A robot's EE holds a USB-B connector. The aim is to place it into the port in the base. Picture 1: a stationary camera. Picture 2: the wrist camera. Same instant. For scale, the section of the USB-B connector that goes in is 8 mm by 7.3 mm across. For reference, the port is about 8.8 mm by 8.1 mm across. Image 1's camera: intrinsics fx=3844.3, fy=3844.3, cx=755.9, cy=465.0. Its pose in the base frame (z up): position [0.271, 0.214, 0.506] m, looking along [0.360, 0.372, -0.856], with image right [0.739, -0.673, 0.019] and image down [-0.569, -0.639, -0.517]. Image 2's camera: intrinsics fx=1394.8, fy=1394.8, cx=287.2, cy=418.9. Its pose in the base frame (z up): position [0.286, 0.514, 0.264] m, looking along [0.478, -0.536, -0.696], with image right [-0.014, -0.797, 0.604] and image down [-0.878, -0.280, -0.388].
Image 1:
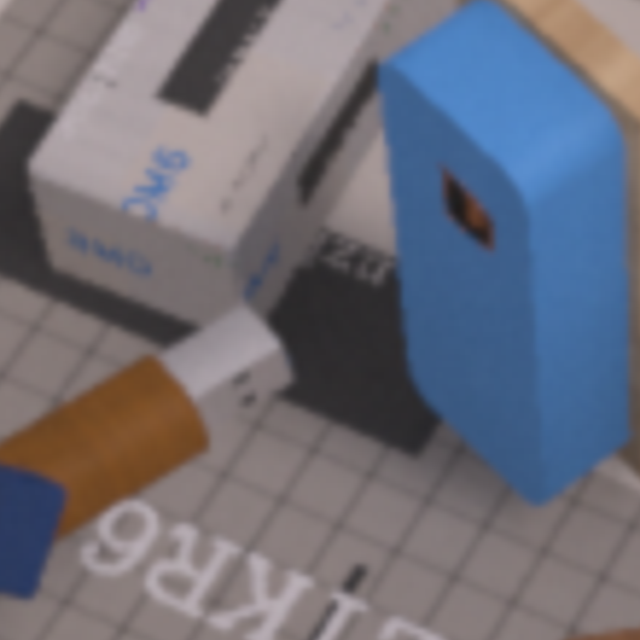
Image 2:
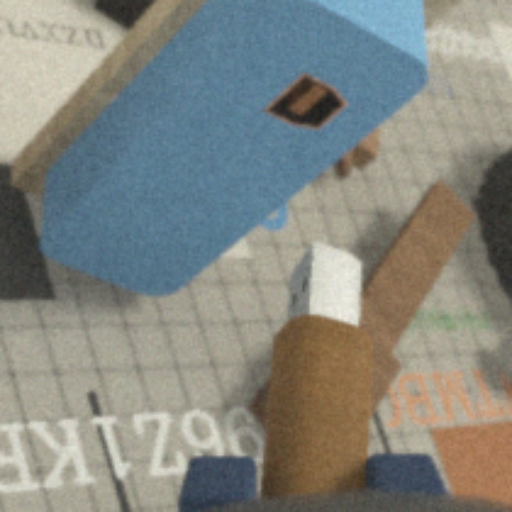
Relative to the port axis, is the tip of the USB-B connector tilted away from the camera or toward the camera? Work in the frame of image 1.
Toward
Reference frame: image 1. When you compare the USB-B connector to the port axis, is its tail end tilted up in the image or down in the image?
Up
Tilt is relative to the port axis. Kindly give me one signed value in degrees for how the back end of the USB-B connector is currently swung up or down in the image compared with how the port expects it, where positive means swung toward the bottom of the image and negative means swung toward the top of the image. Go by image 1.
-4°
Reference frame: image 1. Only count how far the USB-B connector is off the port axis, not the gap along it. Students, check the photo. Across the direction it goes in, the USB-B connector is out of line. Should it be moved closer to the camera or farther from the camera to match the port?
Farther
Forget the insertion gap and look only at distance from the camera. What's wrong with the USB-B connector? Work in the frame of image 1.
Too close to the camera.
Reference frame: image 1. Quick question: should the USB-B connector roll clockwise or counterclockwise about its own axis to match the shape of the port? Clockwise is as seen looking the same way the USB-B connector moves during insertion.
Clockwise
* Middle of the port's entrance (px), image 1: [468, 212]
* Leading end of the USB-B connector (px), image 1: [271, 345]
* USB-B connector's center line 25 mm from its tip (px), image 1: [79, 461]
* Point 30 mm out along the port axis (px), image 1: [261, 359]
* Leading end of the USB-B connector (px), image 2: [327, 264]
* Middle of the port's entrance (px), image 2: [308, 104]
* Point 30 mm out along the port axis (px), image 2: [313, 279]
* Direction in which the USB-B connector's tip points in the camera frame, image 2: [0.06, -0.85, 0.52]
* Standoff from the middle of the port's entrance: 28.8 mm
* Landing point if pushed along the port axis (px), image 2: [321, 97]
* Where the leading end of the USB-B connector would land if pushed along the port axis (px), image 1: [470, 204]
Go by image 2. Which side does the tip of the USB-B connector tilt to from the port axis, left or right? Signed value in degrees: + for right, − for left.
4
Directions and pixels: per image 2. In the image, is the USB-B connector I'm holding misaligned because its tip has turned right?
Yes
